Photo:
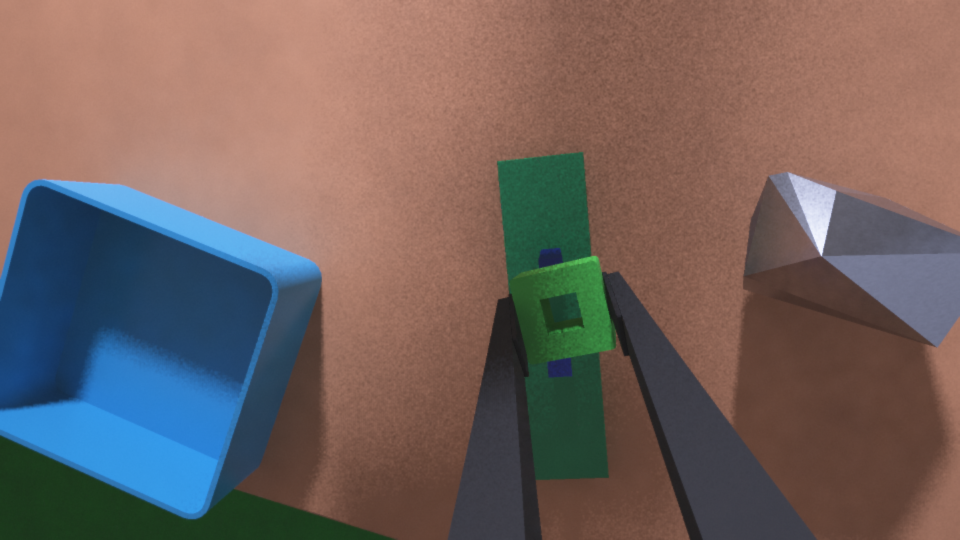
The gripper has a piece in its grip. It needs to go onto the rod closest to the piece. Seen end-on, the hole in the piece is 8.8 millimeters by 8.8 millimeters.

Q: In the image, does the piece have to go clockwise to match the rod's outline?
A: Yes.
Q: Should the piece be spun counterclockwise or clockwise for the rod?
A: Clockwise
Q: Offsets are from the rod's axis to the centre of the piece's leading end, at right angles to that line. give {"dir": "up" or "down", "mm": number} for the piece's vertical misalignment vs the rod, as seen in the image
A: {"dir": "down", "mm": 4.7}
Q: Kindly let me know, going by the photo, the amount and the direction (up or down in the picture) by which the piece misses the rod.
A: Down, 4.7 mm
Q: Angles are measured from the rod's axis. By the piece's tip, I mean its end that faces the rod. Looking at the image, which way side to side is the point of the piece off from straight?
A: Right
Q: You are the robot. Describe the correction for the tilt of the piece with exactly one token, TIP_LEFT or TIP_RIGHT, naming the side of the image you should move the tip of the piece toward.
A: TIP_LEFT
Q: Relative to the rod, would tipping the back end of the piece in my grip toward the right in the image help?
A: Yes
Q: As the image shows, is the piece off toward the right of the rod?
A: Yes
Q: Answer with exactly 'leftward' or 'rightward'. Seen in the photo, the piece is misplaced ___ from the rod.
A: rightward
